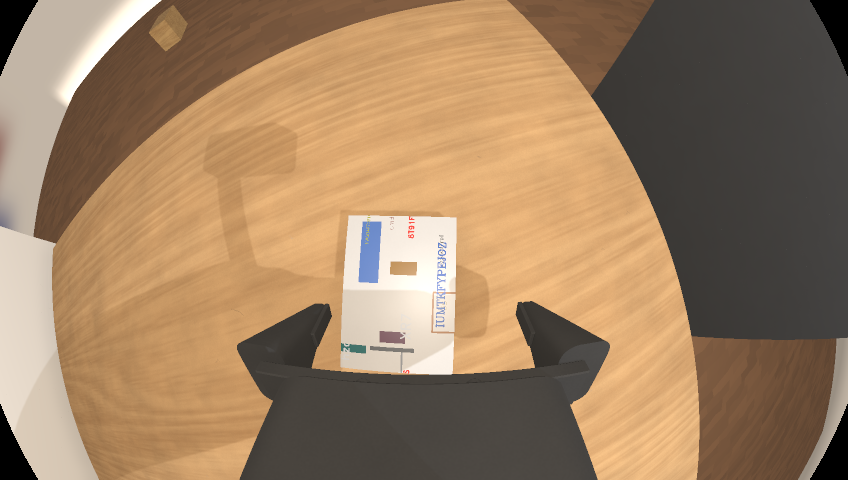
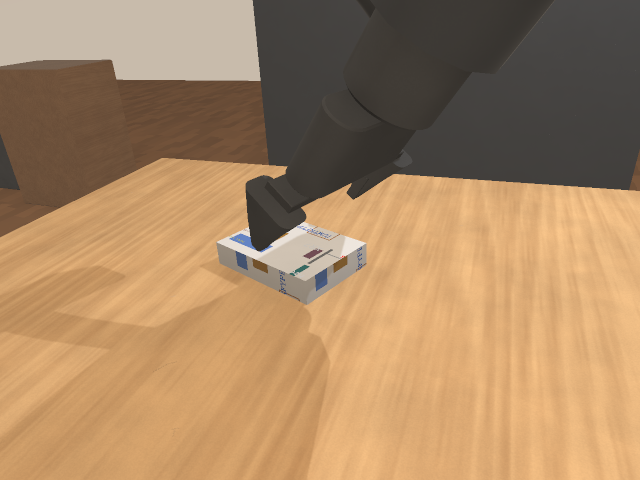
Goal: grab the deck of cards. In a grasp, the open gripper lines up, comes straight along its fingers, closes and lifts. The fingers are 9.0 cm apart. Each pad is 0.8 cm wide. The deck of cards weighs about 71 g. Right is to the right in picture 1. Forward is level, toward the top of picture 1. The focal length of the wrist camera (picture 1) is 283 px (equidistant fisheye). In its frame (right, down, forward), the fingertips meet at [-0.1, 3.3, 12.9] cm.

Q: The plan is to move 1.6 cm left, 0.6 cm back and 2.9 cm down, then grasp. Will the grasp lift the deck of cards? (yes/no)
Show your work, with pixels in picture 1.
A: Open fingertips: [323, 316] and [475, 317]
Their height above the table: 0.4 cm
Way in: clear.
The fingers overlap it by 1.9 cm from their tips.
Width at the pads: 6.0 cm
Once gripped, the pads press on it head-on.
Weight: about 71 g
Center of mass: [399, 294]
The pads can hold that.
Answer: yes
